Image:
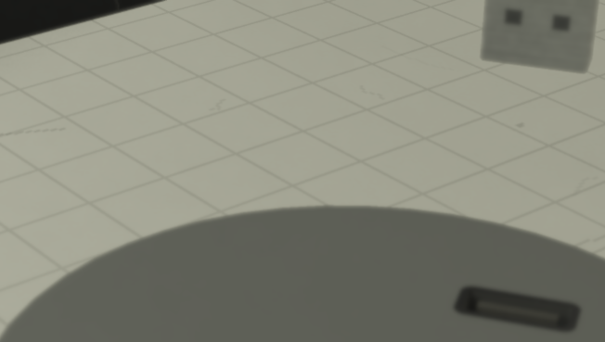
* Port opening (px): (517, 308)
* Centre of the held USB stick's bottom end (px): (535, 60)
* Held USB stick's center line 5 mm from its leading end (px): (540, 18)
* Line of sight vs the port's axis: 59°
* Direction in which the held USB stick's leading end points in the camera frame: [-0.01, 0.88, 0.47]
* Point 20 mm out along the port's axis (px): (533, 157)
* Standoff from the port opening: 29.7 mm
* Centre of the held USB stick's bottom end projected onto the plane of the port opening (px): (512, 286)
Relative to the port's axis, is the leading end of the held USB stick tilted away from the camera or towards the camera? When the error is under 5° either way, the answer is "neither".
neither
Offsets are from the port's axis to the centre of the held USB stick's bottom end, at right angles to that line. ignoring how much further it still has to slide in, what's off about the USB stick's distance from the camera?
it's too far
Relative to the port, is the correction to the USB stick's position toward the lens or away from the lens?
Toward the lens
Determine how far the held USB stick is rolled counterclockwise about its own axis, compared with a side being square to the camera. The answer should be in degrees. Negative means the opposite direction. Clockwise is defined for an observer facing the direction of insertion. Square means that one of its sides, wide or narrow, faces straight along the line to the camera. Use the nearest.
-7
